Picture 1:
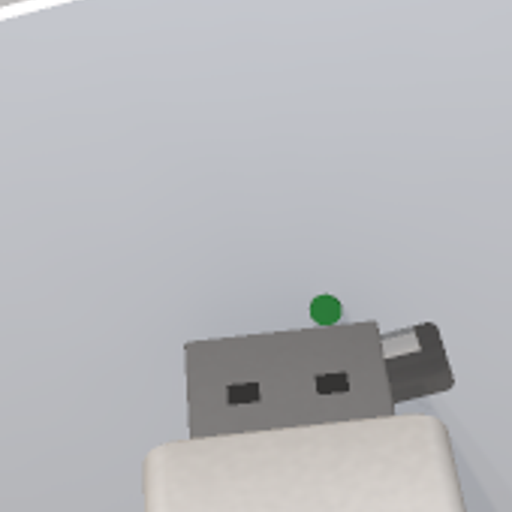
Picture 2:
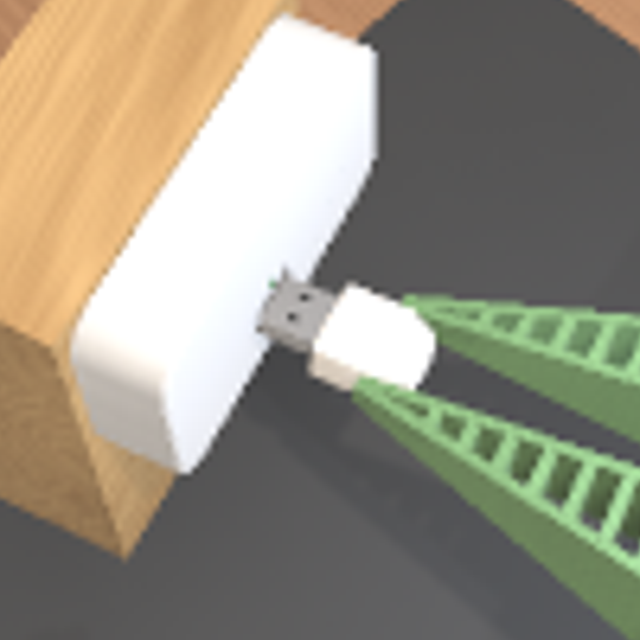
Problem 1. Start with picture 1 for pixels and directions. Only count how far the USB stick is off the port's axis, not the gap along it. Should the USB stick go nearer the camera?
No
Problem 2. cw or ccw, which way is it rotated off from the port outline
cw
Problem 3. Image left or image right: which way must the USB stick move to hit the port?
Image right
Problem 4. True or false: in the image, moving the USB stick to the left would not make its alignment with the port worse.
False
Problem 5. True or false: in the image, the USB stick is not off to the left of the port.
False
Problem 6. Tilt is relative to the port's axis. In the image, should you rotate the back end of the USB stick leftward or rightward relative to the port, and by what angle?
Leftward, 2.1°
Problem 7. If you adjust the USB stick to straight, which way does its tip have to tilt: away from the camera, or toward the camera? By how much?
Away from the camera, 2.2 degrees
